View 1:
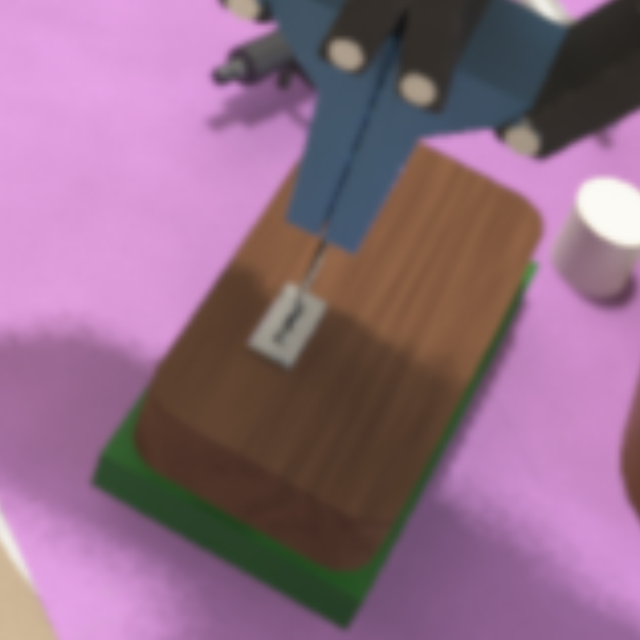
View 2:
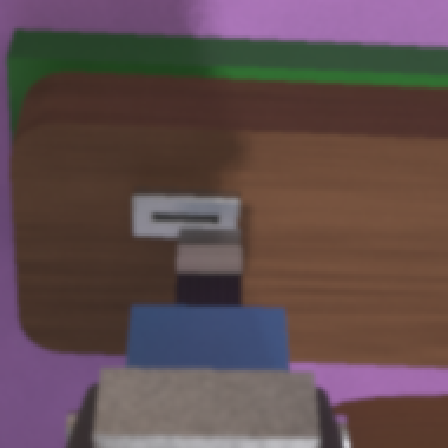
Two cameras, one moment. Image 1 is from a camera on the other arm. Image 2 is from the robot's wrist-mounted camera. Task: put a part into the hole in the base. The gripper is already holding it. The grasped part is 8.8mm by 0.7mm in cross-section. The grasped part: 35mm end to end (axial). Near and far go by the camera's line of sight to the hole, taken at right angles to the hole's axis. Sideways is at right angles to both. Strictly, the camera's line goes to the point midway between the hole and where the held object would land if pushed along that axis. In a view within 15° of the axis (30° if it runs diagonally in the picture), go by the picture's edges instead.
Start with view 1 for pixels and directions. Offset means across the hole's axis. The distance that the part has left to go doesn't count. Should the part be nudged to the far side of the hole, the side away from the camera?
No
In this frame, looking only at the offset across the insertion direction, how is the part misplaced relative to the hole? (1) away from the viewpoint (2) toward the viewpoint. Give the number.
1
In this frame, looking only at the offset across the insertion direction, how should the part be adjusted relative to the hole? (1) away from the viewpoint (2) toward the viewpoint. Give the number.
2
